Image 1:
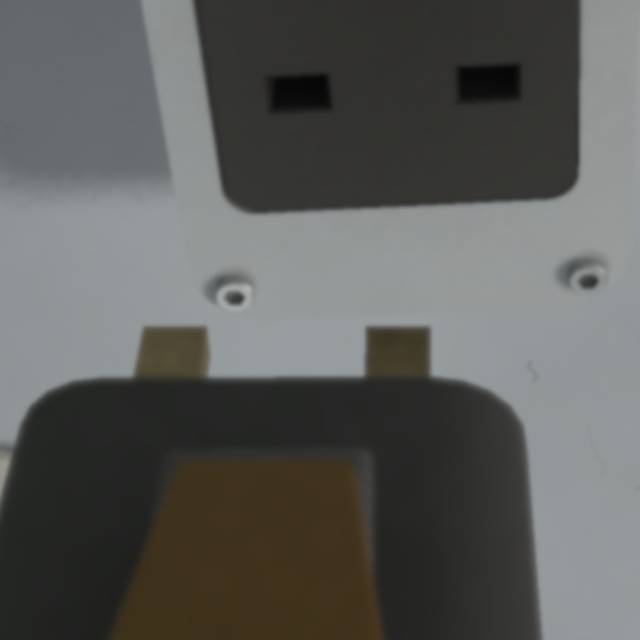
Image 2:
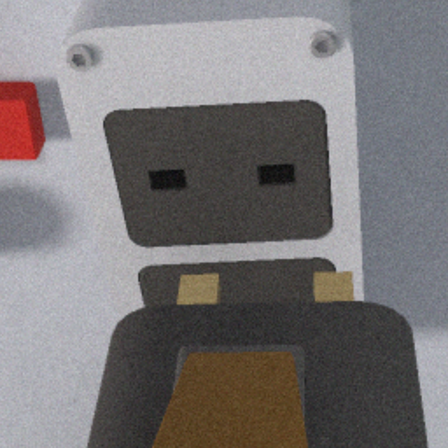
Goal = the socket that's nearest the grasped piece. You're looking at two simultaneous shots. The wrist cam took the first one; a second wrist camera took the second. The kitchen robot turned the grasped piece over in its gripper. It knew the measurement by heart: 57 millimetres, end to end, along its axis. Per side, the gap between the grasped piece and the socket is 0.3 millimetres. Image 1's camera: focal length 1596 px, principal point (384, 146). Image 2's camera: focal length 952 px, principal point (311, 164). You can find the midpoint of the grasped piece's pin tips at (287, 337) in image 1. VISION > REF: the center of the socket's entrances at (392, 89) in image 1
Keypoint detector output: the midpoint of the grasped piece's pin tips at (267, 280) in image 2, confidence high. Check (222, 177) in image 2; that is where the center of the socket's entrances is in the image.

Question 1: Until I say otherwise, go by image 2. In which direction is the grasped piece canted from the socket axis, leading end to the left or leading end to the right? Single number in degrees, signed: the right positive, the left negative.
-1

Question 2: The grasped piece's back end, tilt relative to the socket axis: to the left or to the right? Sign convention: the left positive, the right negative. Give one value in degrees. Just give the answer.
-1

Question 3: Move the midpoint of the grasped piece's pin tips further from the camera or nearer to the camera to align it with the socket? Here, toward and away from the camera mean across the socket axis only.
further

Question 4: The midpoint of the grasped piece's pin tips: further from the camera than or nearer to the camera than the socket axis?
nearer

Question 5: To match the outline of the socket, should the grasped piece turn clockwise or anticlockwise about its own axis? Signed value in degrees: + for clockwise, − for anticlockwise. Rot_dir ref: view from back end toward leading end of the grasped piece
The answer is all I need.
-3

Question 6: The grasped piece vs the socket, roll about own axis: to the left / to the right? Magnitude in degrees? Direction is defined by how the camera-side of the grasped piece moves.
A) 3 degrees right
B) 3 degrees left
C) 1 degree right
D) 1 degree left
A

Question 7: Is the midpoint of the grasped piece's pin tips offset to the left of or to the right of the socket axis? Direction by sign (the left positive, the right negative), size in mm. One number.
-9.8

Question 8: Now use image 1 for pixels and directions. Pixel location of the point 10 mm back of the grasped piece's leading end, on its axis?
(281, 410)

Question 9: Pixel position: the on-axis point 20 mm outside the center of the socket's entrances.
(393, 194)

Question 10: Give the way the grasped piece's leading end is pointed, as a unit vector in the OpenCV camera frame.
[0.01, -0.59, 0.81]

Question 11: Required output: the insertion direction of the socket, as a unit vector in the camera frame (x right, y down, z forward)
[0.00, -0.59, 0.81]

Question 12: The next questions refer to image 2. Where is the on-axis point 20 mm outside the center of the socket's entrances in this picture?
(214, 242)

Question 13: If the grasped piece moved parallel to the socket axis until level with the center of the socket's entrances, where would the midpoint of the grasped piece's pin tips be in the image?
(274, 155)

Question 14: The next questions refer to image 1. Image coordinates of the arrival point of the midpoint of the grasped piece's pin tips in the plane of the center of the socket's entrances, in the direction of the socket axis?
(303, 128)
